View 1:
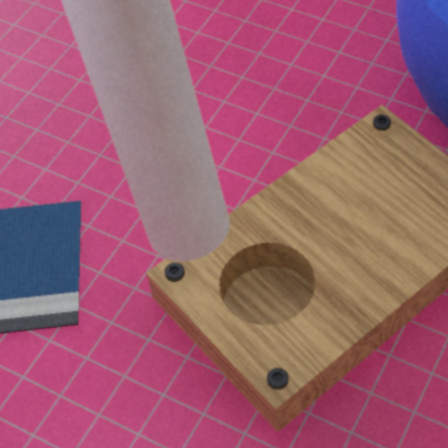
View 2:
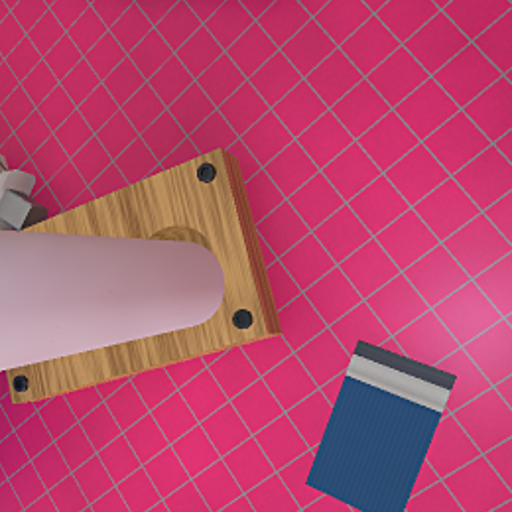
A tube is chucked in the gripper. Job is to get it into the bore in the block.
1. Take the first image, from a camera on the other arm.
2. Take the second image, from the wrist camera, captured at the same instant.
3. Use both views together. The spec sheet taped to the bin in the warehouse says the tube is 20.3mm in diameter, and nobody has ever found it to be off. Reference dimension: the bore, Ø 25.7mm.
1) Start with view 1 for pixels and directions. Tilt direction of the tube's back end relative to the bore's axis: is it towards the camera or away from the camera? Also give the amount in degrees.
away, 4°
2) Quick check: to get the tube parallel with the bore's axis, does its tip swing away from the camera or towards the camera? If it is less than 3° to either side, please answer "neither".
away
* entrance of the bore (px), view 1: [267, 282]
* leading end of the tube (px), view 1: [188, 227]
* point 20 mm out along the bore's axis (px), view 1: [263, 239]
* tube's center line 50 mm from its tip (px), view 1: [142, 80]
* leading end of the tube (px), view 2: [184, 284]
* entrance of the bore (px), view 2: [175, 270]
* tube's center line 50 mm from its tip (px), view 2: [73, 293]
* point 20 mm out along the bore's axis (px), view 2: [140, 263]
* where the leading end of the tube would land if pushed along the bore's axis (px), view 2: [229, 291]
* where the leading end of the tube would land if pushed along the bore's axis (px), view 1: [200, 289]
